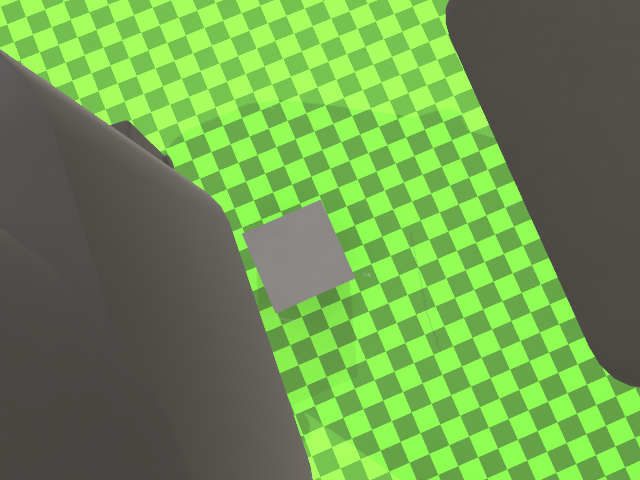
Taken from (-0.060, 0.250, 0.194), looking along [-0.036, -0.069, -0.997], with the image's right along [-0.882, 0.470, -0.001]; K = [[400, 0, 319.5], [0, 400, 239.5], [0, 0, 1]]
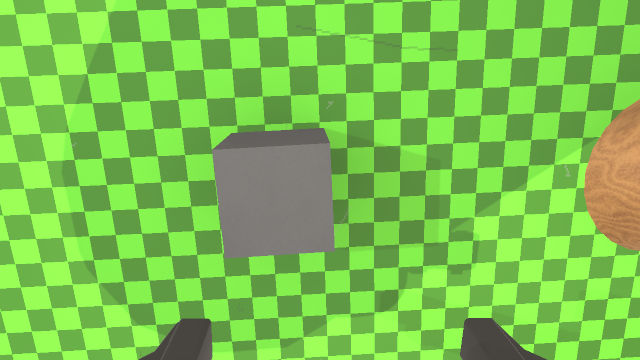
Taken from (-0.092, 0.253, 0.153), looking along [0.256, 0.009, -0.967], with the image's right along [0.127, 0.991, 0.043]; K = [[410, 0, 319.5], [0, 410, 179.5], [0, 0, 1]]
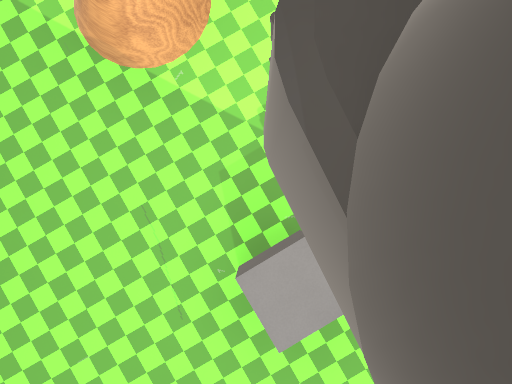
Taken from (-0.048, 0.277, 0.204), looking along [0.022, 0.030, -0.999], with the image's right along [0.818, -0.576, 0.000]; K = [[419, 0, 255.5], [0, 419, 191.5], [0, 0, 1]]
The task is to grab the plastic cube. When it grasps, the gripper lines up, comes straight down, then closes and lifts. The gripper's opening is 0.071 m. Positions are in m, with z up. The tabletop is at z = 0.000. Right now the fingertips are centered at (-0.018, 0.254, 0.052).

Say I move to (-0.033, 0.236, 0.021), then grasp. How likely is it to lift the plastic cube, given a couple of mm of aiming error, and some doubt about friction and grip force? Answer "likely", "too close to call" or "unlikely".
too close to call
